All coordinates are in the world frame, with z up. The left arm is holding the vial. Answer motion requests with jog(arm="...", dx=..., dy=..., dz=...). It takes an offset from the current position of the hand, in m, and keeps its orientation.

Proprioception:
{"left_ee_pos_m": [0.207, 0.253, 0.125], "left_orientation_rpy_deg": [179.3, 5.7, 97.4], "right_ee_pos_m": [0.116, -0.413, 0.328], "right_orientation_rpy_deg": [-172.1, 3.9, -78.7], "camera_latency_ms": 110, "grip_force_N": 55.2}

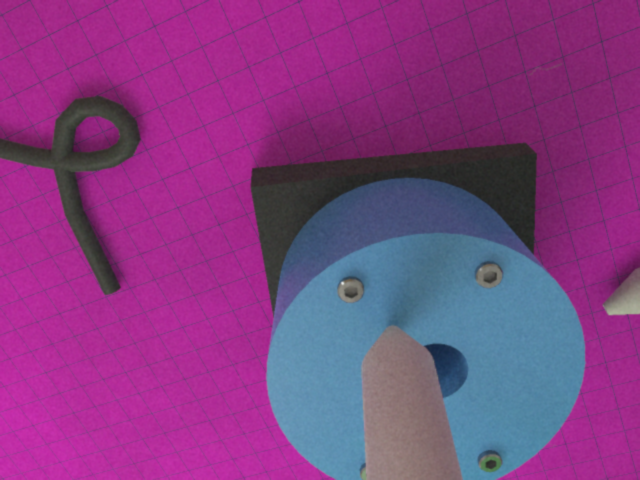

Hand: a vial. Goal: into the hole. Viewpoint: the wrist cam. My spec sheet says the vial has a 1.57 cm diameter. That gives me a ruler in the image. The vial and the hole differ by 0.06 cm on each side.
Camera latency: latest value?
110 ms
